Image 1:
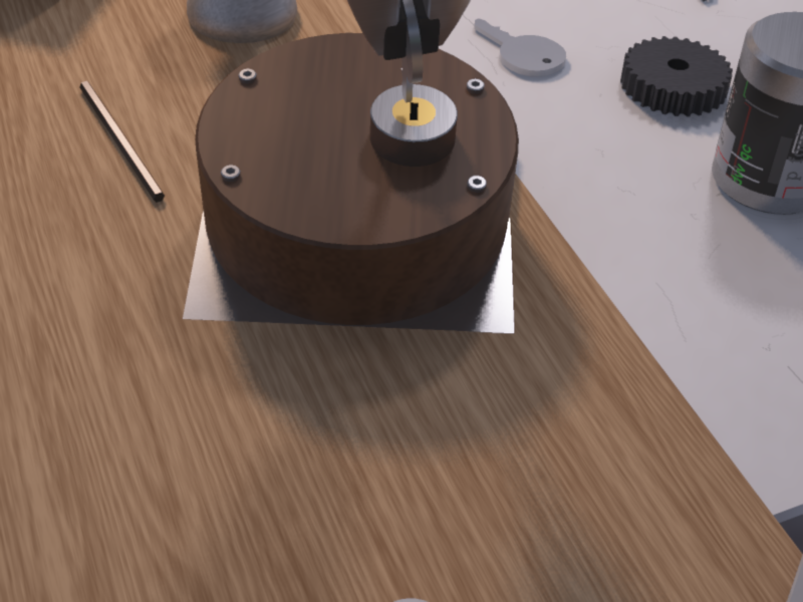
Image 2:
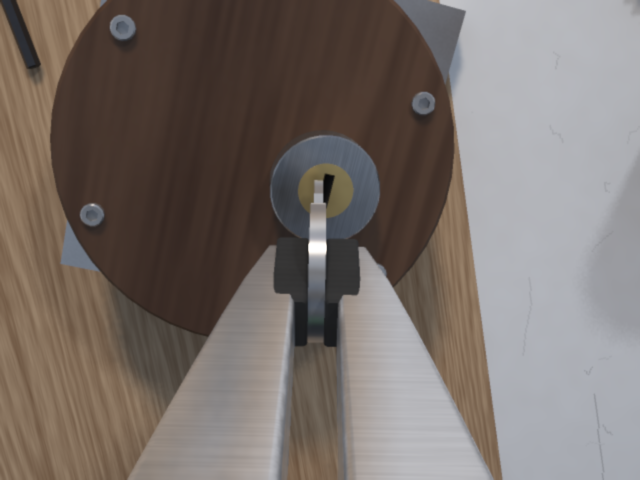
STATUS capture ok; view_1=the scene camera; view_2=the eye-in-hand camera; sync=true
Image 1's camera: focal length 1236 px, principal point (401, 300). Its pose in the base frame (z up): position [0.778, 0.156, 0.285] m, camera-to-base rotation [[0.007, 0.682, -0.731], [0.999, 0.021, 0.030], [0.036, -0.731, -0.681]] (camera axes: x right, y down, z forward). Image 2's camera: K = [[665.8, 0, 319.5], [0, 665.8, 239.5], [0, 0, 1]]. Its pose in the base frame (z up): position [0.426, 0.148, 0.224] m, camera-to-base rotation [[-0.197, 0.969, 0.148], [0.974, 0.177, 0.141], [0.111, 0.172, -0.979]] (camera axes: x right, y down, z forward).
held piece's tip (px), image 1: (406, 96)
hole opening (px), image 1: (414, 111)
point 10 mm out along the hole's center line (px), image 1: (415, 87)
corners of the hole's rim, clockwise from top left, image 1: (410, 102), (418, 102), (417, 120), (409, 120)
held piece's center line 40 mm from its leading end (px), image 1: (408, 26)
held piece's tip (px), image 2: (318, 184)
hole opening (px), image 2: (325, 191)
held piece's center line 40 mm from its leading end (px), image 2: (316, 285)
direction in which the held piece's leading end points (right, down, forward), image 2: [0.01, -0.58, 0.82]
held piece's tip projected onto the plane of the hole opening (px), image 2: (317, 181)
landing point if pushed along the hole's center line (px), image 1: (405, 107)

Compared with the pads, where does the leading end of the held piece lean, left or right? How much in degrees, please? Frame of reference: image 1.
0°

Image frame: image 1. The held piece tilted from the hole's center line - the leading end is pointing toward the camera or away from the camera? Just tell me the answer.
away

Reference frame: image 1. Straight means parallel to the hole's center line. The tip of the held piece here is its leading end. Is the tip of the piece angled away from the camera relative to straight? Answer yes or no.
yes

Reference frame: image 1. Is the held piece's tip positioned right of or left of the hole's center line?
left

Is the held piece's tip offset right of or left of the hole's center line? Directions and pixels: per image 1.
left

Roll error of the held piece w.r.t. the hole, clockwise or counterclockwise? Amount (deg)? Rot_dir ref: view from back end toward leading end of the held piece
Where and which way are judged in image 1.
counterclockwise, 14°

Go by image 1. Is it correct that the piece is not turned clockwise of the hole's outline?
Yes

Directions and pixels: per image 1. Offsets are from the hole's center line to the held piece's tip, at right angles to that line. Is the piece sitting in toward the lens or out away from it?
out

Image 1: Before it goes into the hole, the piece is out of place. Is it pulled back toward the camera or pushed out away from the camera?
Pushed out

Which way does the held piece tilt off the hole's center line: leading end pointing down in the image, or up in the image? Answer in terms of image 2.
up
